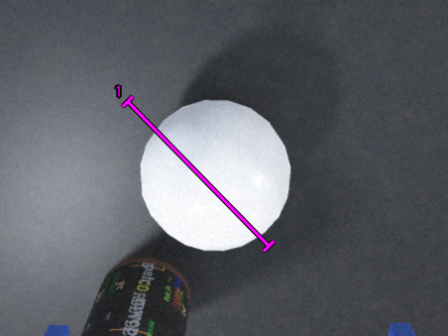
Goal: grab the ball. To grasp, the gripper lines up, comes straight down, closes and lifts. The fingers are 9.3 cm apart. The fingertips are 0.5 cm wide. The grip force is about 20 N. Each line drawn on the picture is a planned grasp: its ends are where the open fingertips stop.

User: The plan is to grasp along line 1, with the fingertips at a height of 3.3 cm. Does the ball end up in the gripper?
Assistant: Yes.
